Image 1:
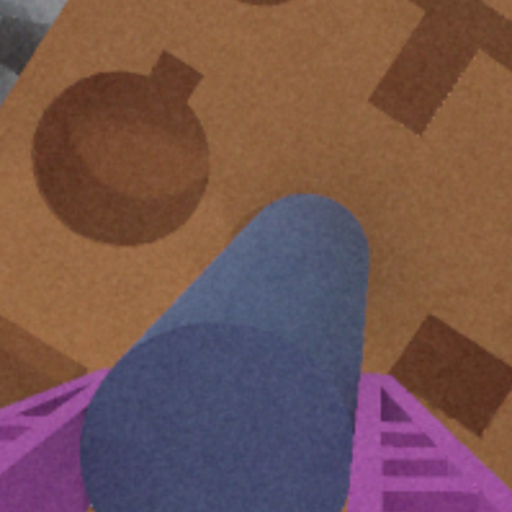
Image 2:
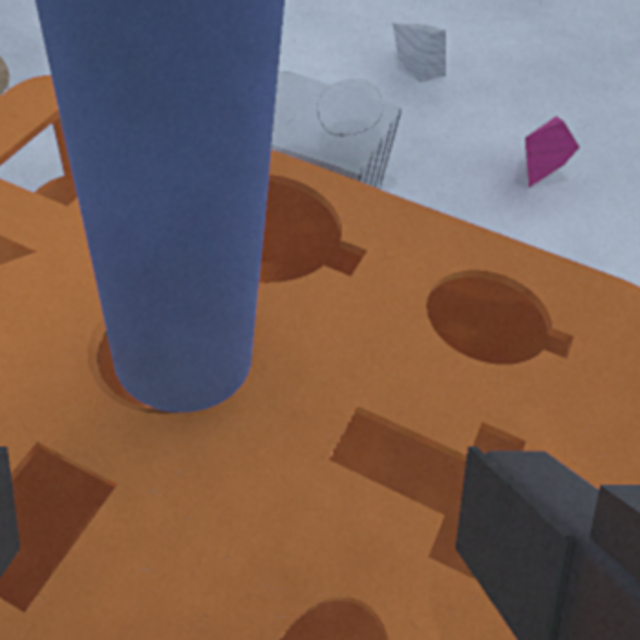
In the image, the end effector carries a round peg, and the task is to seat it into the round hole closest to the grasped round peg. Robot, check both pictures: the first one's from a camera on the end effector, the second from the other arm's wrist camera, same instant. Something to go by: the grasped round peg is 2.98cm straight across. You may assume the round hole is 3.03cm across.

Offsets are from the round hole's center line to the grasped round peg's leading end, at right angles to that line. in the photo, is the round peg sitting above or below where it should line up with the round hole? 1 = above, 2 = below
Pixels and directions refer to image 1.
1

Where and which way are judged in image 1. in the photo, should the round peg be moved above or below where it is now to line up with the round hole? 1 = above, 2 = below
2

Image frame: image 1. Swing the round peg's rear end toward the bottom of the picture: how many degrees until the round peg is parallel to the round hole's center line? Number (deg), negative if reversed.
0

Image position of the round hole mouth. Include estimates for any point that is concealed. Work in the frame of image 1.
(292, 271)

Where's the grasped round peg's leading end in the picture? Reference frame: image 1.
(305, 256)

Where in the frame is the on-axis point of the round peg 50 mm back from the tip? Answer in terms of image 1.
(280, 314)

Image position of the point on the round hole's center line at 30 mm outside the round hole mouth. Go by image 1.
(276, 303)

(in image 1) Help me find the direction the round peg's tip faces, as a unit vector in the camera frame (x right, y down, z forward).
[-0.04, -0.12, 0.99]

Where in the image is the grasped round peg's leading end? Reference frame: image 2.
(182, 354)

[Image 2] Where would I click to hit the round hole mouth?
(165, 349)

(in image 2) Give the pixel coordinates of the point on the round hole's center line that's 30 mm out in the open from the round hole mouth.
(155, 243)

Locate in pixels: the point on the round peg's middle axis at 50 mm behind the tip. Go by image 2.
(170, 141)

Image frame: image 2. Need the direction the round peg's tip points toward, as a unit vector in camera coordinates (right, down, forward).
[-0.04, 0.51, 0.86]

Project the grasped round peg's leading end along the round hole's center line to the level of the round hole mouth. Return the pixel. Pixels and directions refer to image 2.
(183, 360)

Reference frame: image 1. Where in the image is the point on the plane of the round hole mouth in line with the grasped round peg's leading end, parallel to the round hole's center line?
(306, 255)

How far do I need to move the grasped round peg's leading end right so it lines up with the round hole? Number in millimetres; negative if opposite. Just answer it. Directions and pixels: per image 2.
-3.7

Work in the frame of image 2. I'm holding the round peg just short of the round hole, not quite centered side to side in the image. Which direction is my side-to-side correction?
Leftward.
